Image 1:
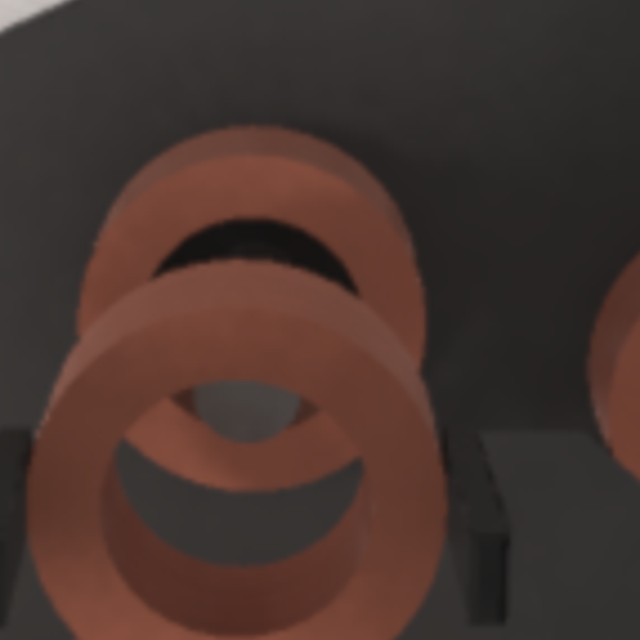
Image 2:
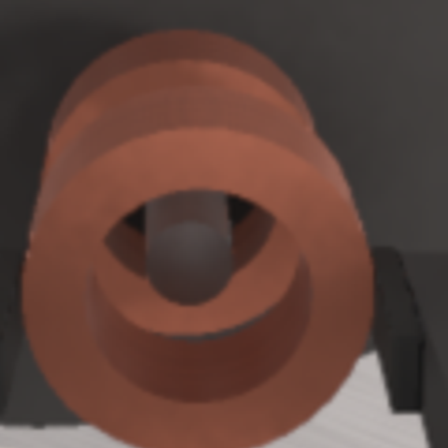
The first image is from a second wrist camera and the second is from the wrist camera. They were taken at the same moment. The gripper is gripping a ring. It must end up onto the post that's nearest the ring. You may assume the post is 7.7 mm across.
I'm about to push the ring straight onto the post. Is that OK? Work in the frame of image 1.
Yes. It's lined up and straight, so guide it straight on.
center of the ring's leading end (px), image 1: (240, 448)
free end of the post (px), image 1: (247, 392)
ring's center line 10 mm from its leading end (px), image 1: (237, 494)
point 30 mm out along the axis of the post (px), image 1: (237, 535)
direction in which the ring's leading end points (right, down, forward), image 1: [-0.01, -0.27, 0.96]
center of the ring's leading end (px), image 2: (195, 242)
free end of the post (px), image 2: (189, 264)
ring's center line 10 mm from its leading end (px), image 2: (198, 283)
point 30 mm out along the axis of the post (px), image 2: (198, 403)
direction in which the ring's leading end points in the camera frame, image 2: [-0.05, -0.30, 0.95]
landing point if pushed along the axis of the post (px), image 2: (194, 230)
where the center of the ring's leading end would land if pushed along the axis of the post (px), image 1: (241, 434)
